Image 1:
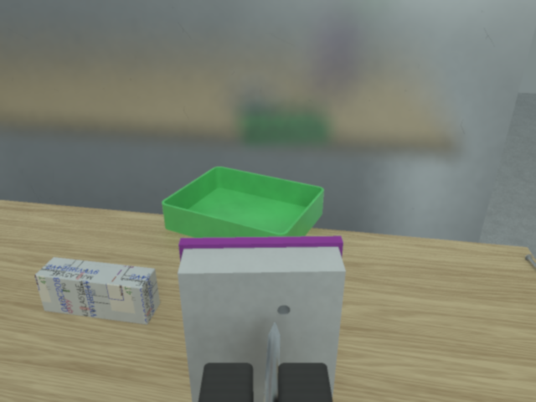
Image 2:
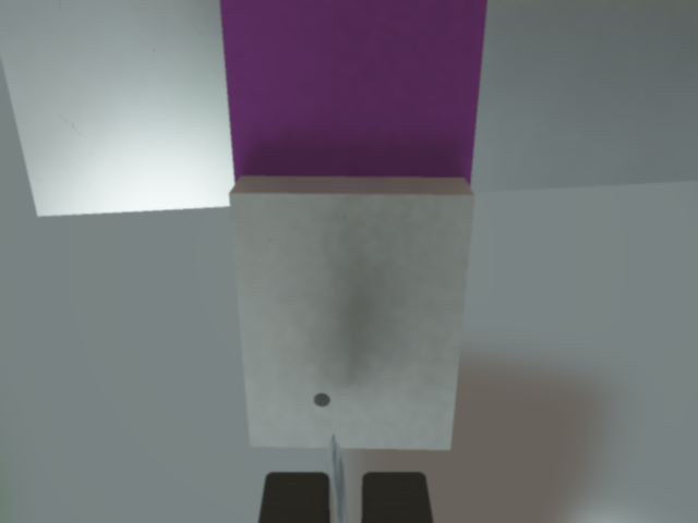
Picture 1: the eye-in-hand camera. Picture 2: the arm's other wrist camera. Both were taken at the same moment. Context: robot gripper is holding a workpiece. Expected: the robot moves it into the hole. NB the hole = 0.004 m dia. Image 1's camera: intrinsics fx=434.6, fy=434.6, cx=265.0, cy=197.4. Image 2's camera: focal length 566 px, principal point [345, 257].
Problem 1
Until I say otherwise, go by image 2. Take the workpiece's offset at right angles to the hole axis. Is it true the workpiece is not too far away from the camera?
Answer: No

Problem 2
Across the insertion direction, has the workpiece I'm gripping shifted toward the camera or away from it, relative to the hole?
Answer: It has shifted away from the camera.

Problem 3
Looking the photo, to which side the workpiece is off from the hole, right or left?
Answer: Right

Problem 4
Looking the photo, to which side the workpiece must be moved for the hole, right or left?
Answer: Left

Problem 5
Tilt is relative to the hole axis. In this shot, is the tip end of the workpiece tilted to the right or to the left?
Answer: It's tilted to the left.
